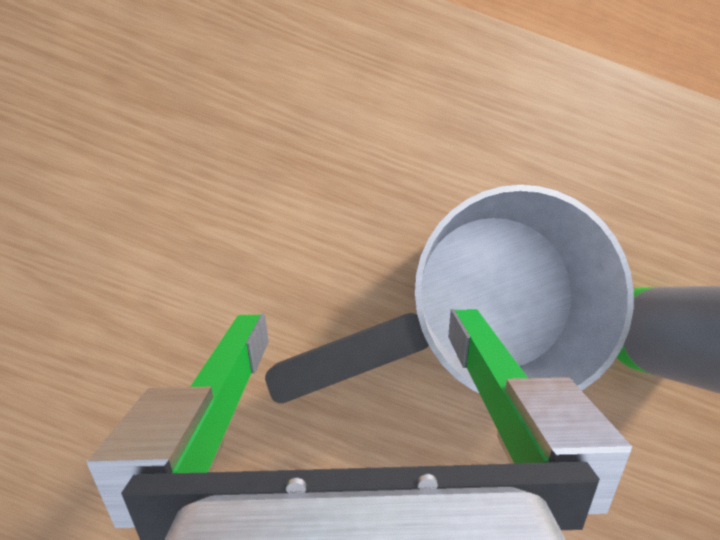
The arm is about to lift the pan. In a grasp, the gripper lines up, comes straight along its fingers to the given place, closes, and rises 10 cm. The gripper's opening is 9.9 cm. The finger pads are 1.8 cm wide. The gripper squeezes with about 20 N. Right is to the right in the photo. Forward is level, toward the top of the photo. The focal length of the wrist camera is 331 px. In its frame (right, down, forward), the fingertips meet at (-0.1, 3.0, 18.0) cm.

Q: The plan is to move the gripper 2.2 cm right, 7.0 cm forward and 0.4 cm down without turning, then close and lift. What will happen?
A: The fingers miss it, and close on air.
